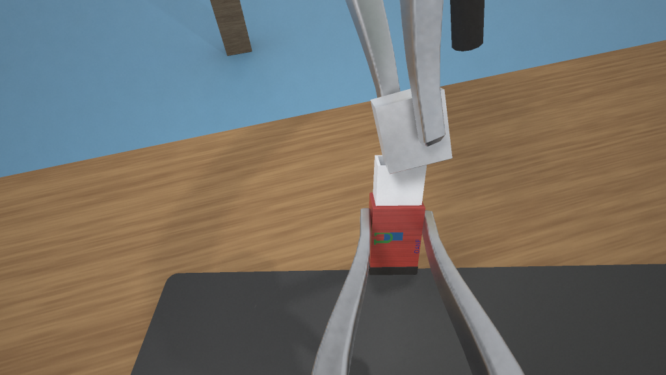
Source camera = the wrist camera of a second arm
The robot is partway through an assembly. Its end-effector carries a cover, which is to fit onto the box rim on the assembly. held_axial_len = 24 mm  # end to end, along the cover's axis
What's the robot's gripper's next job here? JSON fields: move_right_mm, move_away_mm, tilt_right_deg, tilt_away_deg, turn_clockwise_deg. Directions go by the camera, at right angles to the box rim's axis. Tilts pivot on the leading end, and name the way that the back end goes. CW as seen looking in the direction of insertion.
{"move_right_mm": -5.9, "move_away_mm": 5.5, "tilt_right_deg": 14, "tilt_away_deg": 2, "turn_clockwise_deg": 1}
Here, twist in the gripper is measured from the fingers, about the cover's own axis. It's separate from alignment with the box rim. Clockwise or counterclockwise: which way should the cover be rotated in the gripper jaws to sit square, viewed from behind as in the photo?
Counterclockwise
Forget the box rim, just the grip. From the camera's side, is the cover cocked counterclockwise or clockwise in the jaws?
clockwise
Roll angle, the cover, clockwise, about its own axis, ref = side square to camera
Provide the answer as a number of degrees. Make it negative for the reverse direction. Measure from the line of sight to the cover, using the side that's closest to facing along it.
-9.9
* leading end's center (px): (415, 159)
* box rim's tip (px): (399, 160)
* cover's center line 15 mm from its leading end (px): (409, 120)
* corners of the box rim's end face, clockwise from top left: (374, 155), (420, 154), (426, 165), (377, 166)
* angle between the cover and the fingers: 0.8 degrees
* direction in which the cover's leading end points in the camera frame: [0.26, 0.87, 0.42]
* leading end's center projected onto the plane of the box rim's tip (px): (414, 166)
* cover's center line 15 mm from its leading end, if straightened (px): (420, 119)
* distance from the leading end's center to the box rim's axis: 8.0 mm
